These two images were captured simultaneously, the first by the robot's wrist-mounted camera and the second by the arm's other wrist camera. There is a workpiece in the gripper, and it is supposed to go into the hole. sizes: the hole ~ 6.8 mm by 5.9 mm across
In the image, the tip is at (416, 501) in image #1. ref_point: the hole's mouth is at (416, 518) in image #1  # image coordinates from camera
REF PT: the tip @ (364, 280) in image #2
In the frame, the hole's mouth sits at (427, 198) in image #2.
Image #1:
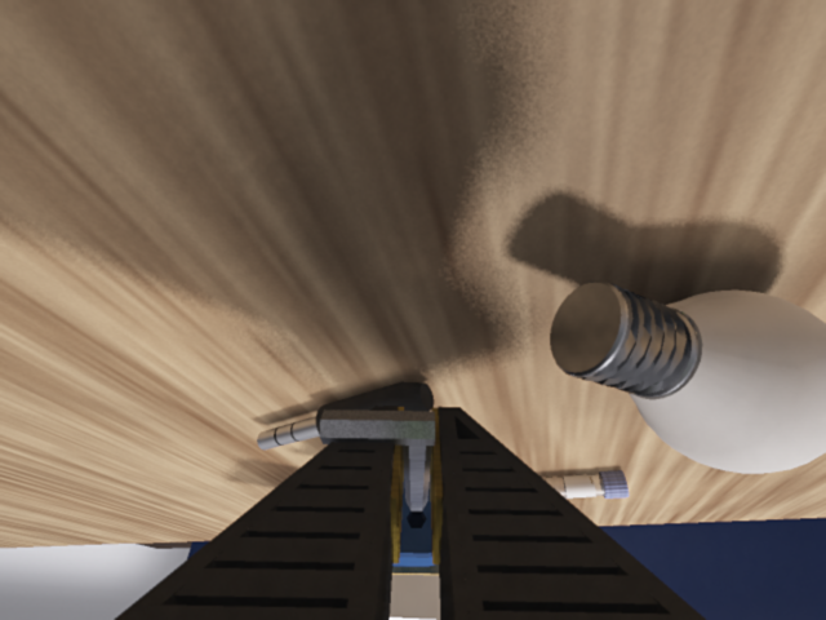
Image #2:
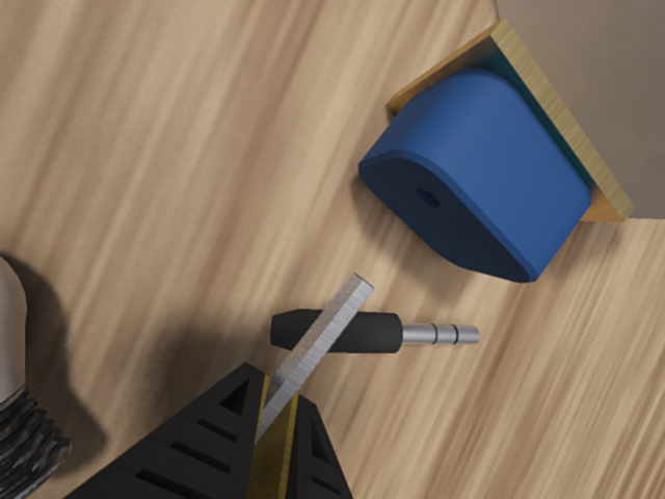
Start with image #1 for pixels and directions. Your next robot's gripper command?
It's lined up and straight, so push it straight in.
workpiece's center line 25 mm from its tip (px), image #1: (417, 473)
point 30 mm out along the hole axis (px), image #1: (416, 493)
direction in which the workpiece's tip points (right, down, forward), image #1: [0.00, 0.62, 0.78]
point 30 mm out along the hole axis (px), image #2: (342, 309)
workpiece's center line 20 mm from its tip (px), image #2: (305, 356)
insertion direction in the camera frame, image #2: [0.61, -0.79, 0.07]
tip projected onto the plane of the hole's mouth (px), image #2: (427, 198)
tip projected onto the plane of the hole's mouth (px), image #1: (416, 518)
